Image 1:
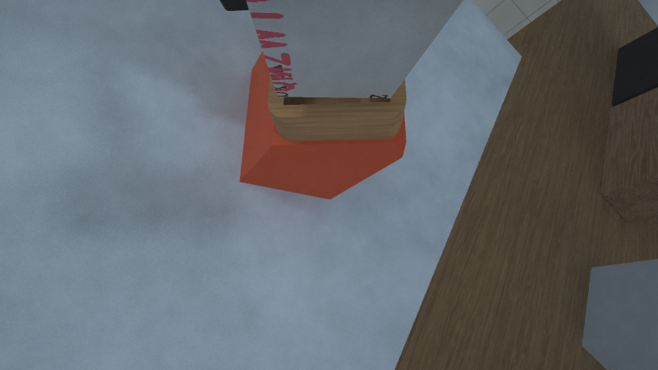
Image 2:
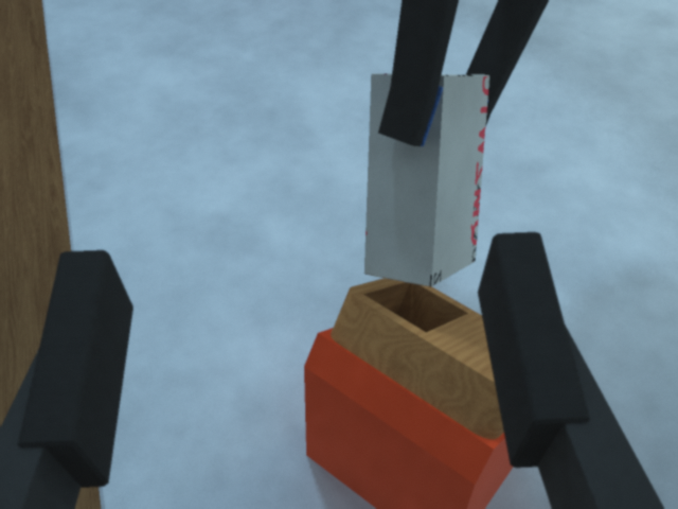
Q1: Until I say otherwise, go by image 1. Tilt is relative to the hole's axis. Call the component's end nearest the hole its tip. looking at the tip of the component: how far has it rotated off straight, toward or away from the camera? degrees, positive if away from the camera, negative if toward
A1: +19.3°
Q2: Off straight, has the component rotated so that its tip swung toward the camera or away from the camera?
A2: Away from the camera
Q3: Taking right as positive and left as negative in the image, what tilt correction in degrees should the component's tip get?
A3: 5.2°
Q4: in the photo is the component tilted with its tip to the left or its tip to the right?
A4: left
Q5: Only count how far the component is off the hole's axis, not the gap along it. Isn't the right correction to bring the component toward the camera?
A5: No
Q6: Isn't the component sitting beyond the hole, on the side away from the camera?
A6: No
